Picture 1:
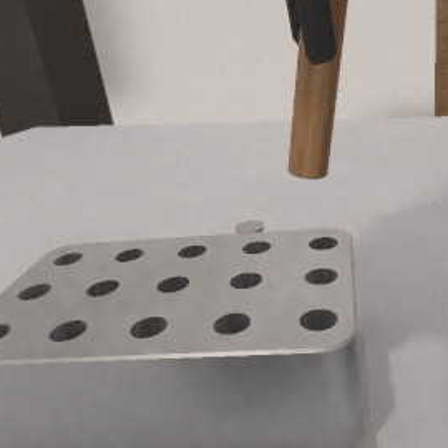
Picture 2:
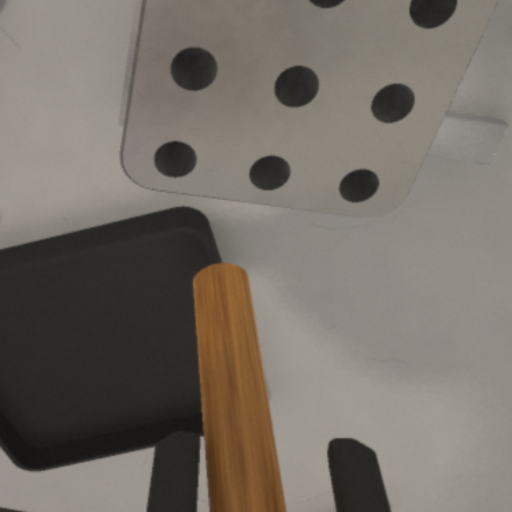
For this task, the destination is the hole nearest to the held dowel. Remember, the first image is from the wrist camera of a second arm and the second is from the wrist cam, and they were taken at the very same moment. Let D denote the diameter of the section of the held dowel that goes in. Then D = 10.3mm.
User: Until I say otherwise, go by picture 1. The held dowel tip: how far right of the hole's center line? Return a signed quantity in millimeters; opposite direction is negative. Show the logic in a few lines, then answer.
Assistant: Tip at [307, 174], hole at [318, 319]
Gap along the axis ≈ 39.0 mm
Pushed straight in, it lands at [319, 303]
Its miss has a component of 2.9 px right
Scale that way ≈ 3.55 px/mm
Offset = 2.9 / 3.55 = 0.8 mm
Answer: 0.8

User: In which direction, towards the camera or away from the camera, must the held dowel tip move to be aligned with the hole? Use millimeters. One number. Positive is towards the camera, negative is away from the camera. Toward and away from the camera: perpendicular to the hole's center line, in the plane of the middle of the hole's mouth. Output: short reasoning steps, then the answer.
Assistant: Picture 1: tip at [307, 174], hole at [318, 319]
Picture 2: tip at [220, 277], hole at [175, 159]
Let g be the gap along the axis, d the offset away from picture 1's camera, and s the offset to the right in picture 1
s ≈ 0.8 mm
In picture 1 it looks 37.1 mm out along the axis: 0.83 g + 0.55 d = 37.1
In picture 2 it looks 8.2 mm across the axis (right is positive): 1.0 d - 0.09 s = 8.2
Solving: g = 39.2 mm, d = 8.3 mm
Answer: 8.3

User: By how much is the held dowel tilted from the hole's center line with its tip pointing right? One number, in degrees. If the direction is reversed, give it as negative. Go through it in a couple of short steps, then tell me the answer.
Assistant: Tip at [307, 174]
20 mm back along its center line: [315, 94]
If it were straight, that would be at [299, 94]
The difference has a component of 16.0 px right
At about 4.14 px/mm, that's 16.0 / 4.14 = 3.9 mm
Its back end leans asin(3.9 / 20) = 11° that way, so its tip points left
Answer: -11

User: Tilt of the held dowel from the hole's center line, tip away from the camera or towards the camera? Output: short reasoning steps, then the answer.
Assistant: If it were straight, the held dowel would be seen about 73° from end-on
It's seen about 76° from end-on
Its back end leans 76 - 73 = 3° away from the camera, so its tip points towards the camera
Answer: towards
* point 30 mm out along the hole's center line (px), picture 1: [308, 218]
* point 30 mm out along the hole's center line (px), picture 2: [176, 240]
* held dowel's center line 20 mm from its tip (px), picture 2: [233, 385]
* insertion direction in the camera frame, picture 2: [-0.07, -0.50, 0.87]
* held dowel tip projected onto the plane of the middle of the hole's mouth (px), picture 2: [208, 164]
